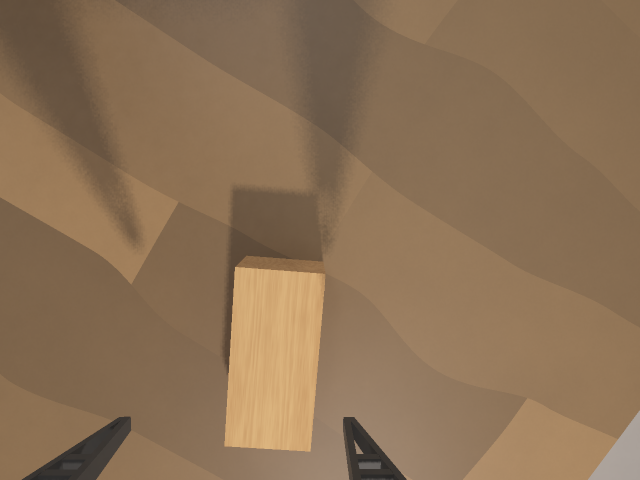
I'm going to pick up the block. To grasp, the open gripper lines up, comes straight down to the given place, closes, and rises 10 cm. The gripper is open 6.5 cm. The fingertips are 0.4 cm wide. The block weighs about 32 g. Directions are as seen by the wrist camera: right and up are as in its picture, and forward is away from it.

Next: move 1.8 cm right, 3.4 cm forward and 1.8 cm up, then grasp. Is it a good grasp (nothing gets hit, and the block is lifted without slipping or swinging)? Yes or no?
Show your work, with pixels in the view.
Open fingertips: [218, 337] and [383, 338]
Their height above the table: 1.1 cm
Way in: clear.
The fingers overlap it by 1.4 cm from their tips.
Width at the pads: 3.1 cm
Once gripped, the pads press on it about 5° from head-on.
Weight: about 32 g
Center of mass: [276, 348], 0.4 cm horizontally from the middle of where it's gripped
The pads can hold that.
Answer: Yes

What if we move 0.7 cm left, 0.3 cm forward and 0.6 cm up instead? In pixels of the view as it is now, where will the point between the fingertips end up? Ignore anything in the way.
[217, 400]

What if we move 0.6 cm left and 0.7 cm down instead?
[217, 447]

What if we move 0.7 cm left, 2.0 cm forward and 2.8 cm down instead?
[230, 477]

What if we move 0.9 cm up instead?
[237, 393]

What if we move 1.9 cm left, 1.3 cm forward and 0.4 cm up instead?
[190, 394]

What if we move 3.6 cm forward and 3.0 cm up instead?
[256, 307]
